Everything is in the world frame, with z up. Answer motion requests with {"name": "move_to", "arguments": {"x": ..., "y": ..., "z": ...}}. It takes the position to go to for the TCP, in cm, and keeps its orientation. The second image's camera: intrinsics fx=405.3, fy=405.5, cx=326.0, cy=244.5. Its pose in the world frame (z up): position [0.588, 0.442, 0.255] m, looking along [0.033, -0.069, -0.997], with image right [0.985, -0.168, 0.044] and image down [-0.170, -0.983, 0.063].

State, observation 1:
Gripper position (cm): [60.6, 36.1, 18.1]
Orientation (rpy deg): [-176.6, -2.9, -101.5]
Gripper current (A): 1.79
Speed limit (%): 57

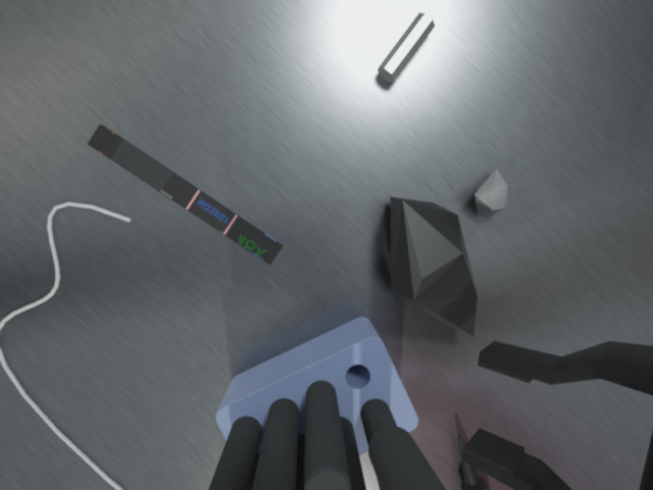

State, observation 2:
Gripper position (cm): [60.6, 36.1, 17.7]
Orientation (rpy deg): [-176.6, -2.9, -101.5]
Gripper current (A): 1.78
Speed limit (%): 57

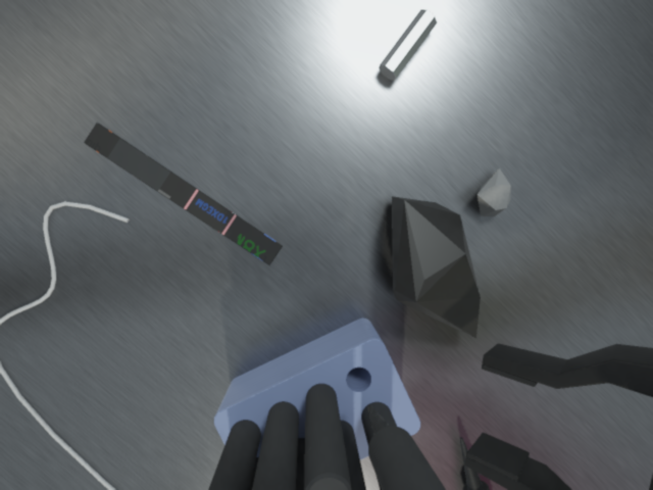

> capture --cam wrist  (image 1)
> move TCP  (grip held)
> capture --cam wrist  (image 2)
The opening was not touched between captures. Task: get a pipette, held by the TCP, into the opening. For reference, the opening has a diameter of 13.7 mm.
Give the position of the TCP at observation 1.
[60.6, 36.1, 18.1]

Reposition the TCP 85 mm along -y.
{"name": "move_to", "arguments": {"x": 60.6, "y": 27.6, "z": 17.7}}
